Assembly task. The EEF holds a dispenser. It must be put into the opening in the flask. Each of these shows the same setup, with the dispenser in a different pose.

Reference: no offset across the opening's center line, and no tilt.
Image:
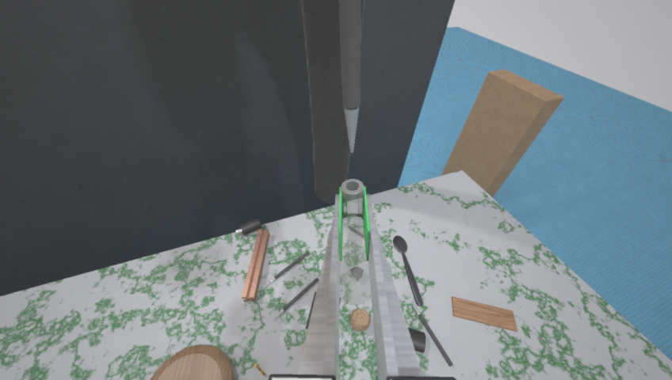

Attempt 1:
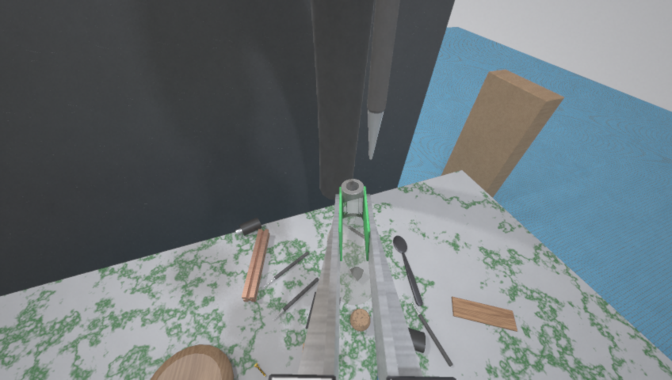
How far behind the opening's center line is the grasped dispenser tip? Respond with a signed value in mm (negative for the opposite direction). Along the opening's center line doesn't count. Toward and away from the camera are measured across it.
-7.7
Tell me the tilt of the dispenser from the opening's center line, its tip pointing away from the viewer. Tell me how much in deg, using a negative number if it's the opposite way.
-2
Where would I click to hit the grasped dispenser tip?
[370, 158]

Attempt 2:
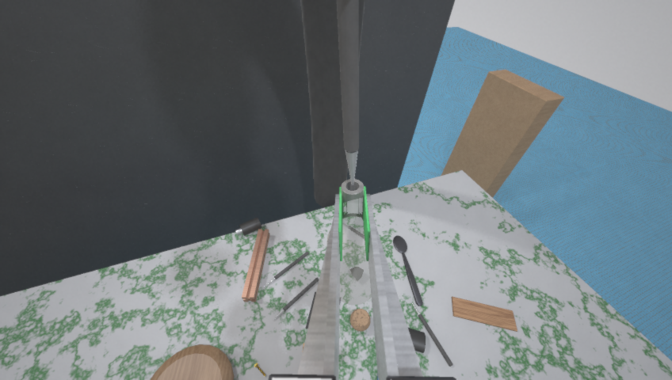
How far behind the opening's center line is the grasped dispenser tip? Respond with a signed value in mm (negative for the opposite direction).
0.4
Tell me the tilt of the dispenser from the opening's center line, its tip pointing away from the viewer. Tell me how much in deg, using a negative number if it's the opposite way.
0
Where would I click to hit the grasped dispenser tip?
[352, 184]

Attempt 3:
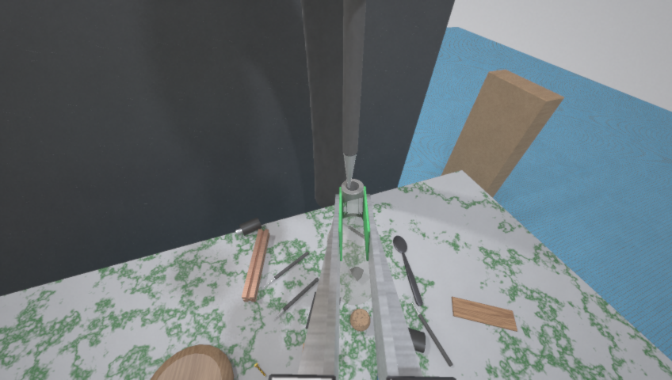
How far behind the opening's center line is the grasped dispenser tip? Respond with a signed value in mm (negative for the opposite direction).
-1.0
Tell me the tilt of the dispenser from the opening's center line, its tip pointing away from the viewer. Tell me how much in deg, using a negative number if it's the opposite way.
1
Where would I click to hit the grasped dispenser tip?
[348, 187]

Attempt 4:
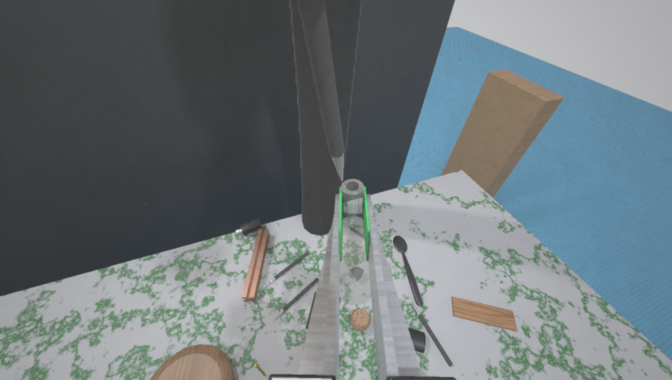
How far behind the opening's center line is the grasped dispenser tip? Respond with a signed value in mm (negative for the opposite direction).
2.4
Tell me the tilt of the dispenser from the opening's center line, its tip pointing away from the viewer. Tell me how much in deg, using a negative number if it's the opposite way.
14
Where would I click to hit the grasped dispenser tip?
[341, 179]

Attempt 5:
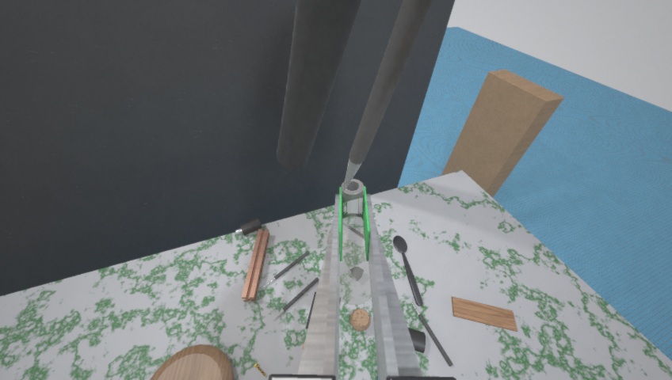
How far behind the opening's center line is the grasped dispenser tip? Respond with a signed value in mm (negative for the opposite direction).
-5.6
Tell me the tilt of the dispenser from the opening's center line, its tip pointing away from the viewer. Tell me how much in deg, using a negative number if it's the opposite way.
10
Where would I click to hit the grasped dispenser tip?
[344, 189]

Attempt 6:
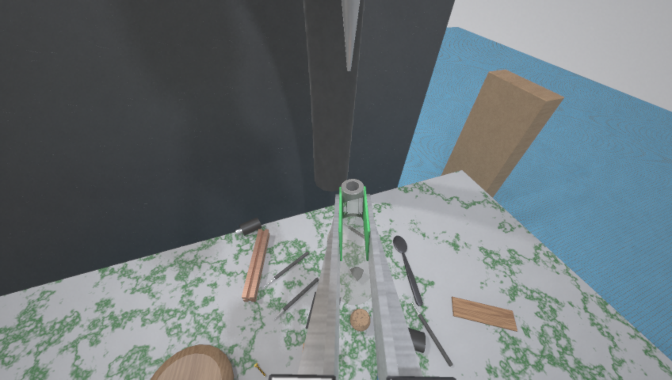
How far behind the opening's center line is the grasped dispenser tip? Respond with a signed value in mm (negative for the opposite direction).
-5.8
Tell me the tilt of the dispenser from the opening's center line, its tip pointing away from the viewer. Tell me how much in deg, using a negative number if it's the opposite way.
-5
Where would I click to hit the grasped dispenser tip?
[348, 70]

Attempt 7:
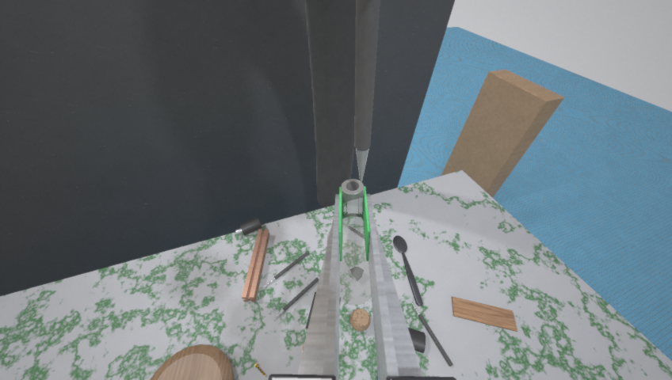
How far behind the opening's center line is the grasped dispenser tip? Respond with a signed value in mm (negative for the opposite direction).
-0.7
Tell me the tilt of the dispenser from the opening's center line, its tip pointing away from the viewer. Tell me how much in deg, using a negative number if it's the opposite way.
5
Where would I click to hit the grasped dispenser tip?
[361, 180]
